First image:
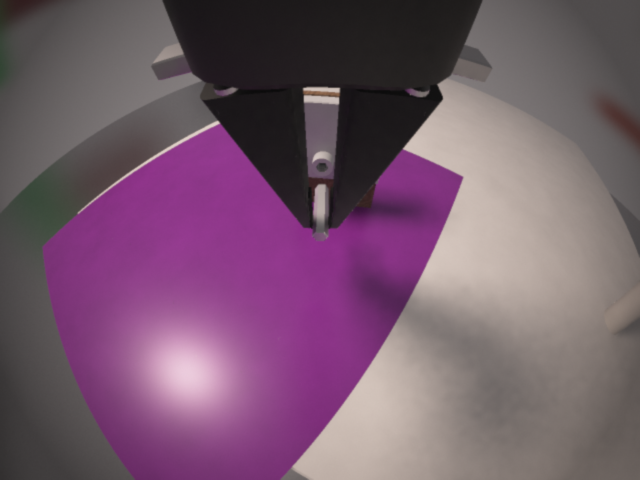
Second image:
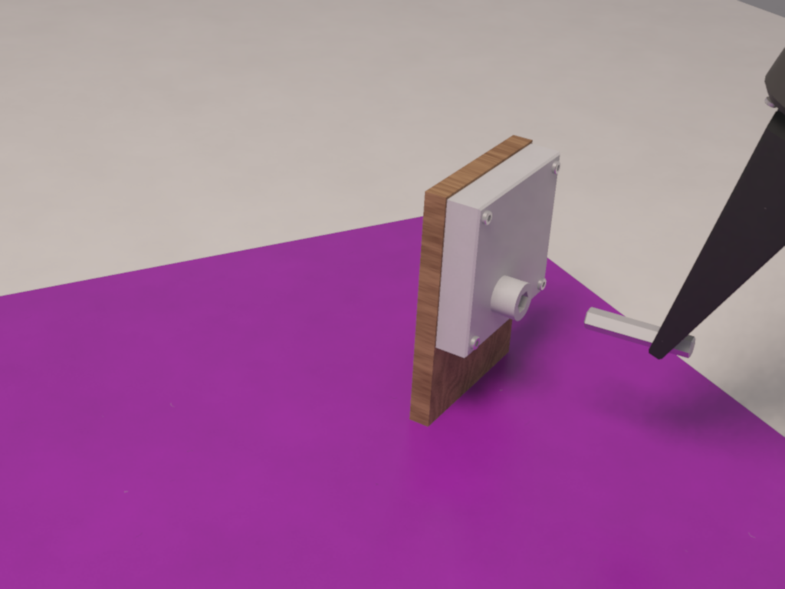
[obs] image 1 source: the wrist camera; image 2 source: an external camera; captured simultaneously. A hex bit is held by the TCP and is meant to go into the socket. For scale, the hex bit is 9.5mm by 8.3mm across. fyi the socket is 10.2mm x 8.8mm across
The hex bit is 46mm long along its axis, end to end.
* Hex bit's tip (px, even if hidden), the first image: (321, 188)
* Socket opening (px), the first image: (322, 167)
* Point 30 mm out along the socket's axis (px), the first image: (317, 190)
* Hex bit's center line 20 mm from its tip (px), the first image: (321, 207)
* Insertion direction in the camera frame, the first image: [0.11, -0.76, 0.65]
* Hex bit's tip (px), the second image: (587, 317)
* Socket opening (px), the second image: (523, 302)
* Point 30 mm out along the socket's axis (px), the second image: (586, 323)
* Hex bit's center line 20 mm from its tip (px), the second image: (632, 330)
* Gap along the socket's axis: 29.0 mm
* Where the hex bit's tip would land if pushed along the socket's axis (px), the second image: (526, 297)
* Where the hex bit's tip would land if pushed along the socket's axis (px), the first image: (325, 166)

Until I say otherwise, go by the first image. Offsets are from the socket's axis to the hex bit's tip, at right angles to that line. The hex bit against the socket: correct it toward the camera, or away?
away

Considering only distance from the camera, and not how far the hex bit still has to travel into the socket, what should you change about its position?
Move it farther from the camera

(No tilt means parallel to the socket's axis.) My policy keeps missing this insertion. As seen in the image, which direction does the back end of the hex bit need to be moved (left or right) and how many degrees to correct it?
Left, 4.6 degrees

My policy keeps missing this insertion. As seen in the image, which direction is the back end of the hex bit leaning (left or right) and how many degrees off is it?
Right, 4.6 degrees

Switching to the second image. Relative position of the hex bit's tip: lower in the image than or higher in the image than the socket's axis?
Higher

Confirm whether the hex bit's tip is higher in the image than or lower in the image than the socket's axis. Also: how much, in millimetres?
2.5 mm higher
